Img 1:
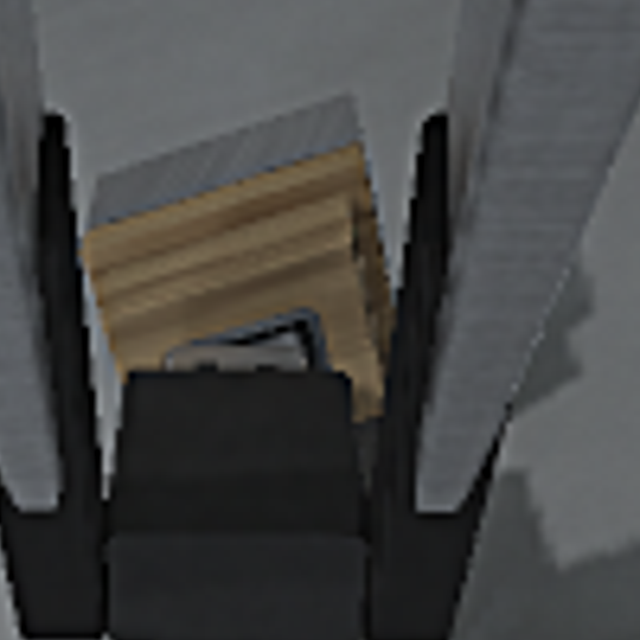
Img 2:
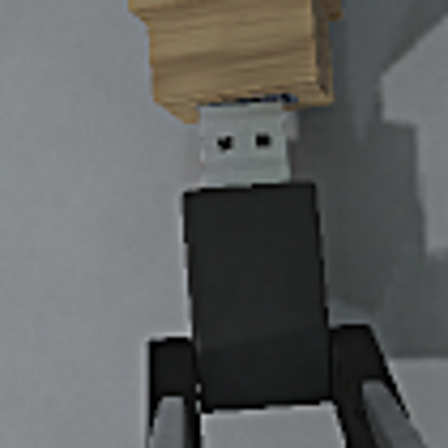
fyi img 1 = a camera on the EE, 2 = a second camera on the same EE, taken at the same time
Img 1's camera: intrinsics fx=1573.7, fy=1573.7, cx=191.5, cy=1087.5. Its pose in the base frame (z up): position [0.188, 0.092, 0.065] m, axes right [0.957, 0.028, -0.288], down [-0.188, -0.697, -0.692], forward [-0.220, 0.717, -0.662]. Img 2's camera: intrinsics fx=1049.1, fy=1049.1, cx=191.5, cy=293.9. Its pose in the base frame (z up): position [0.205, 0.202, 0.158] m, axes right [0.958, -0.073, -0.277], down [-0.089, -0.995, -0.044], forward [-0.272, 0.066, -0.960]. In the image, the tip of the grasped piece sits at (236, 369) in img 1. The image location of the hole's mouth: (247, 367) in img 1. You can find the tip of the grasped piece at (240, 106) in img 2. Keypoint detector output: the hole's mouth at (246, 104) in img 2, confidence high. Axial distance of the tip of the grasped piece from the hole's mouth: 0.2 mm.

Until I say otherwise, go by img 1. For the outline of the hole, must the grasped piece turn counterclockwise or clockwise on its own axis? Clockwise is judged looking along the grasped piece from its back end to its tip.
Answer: counterclockwise
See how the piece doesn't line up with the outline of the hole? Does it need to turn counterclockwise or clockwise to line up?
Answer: counterclockwise
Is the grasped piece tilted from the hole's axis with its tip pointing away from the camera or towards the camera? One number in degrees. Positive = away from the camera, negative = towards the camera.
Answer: 0
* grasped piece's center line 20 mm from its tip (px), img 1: (236, 462)
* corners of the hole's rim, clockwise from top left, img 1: (171, 359), (308, 317), (322, 374), (188, 414)
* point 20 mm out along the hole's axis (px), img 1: (246, 458)
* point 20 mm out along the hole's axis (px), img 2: (257, 244)
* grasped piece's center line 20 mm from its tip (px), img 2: (251, 246)
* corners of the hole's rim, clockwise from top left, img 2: (199, 106), (286, 93), (293, 101), (208, 113)
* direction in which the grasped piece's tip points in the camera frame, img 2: [-0.08, -0.99, 0.06]
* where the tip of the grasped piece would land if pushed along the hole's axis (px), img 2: (240, 104)
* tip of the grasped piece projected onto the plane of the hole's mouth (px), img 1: (236, 368)
